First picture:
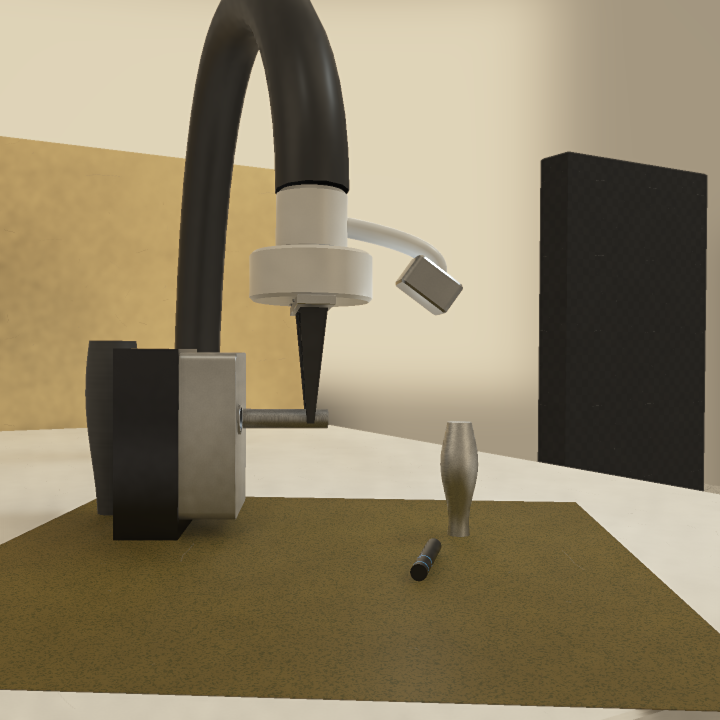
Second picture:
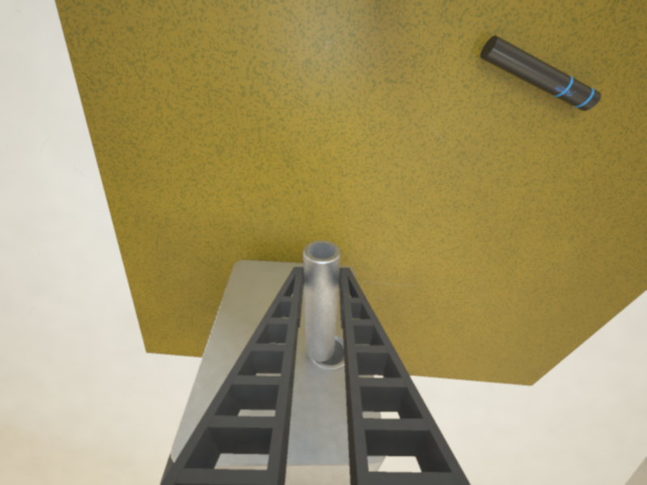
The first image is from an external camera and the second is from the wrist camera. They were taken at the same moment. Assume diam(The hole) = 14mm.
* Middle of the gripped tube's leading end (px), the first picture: [242, 418]
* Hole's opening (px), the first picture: [241, 419]
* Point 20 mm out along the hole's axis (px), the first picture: [271, 419]
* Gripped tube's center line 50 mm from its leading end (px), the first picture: [317, 418]
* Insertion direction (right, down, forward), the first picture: [-1.00, -0.01, -0.05]
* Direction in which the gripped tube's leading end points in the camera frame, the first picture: [-0.99, -0.01, -0.13]
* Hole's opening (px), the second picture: [329, 349]
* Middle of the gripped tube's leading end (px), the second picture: [320, 348]
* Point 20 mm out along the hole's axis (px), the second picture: [334, 321]
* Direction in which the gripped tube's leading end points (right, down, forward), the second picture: [-0.02, 0.81, 0.58]
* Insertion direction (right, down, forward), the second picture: [-0.10, 0.81, 0.58]
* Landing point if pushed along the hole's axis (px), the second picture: [320, 349]
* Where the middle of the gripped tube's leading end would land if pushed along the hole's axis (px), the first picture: [241, 418]
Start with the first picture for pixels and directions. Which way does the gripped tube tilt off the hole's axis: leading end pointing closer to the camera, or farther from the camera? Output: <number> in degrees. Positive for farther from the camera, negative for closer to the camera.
-4
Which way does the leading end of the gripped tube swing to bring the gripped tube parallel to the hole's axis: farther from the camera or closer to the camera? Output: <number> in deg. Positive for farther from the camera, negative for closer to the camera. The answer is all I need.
4
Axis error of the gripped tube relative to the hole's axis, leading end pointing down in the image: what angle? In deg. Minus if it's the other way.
0
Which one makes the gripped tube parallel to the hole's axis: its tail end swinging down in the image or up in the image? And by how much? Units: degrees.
0 degrees
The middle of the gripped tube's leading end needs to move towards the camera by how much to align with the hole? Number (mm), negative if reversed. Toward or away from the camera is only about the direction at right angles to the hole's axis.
4.4
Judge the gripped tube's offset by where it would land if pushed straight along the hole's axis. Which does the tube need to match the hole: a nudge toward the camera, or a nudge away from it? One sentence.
It needs a nudge toward the camera.
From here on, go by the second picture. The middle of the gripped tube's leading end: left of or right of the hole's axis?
Left
